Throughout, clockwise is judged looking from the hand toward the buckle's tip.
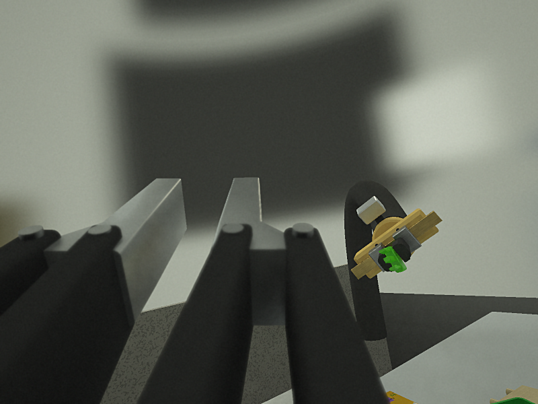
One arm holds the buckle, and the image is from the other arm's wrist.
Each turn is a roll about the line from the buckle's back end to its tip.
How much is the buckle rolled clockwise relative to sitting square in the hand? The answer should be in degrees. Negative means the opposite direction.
-7

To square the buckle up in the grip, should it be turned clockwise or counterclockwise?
clockwise
